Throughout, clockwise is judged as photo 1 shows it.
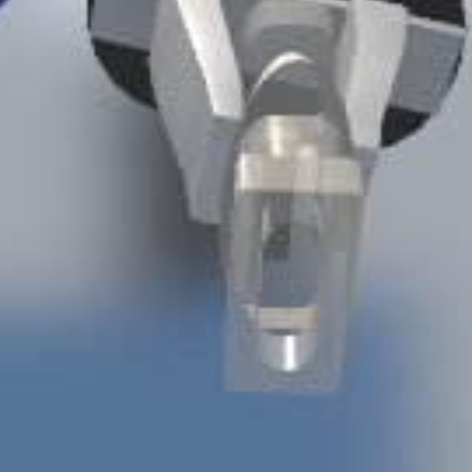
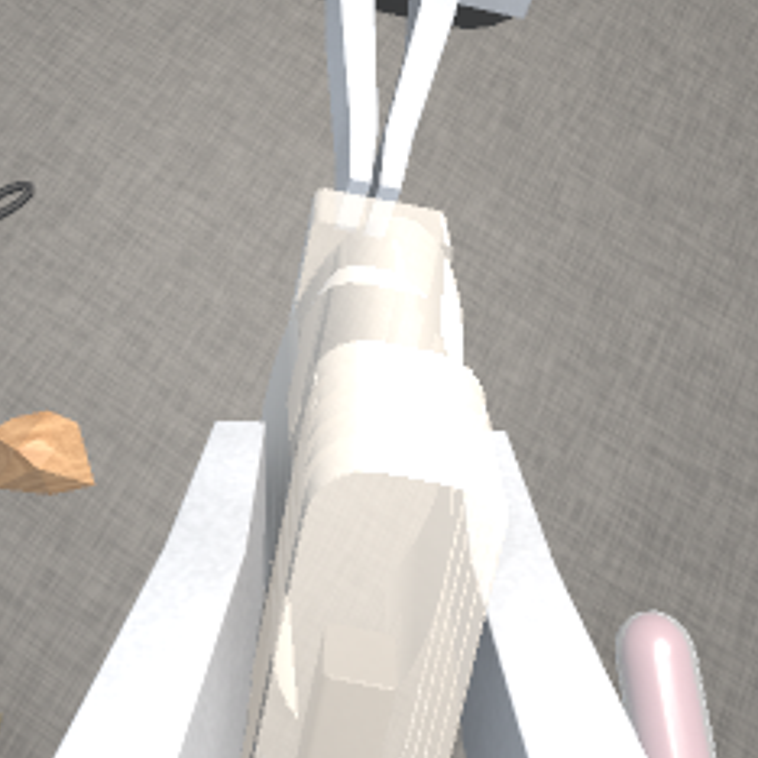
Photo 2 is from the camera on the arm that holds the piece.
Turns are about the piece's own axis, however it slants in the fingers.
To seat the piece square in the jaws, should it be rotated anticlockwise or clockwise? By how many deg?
clockwise, 10°

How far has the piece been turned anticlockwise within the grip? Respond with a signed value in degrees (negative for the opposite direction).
10
